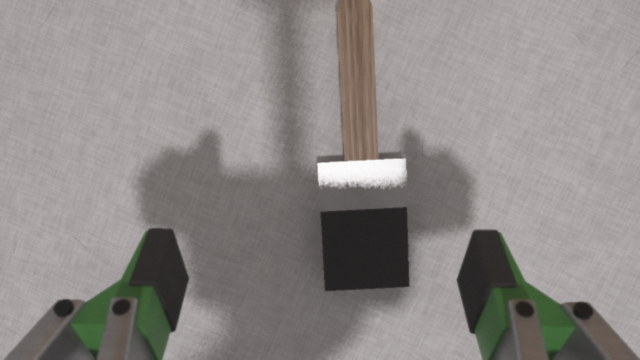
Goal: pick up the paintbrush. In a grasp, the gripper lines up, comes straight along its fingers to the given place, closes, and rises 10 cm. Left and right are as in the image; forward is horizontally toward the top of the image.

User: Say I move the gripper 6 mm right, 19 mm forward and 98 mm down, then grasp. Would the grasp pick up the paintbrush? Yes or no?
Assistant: Yes

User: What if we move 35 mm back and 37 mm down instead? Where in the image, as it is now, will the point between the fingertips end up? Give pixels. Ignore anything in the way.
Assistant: (322, 310)

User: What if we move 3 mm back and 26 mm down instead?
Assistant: (323, 242)

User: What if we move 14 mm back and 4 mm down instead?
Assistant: (322, 292)
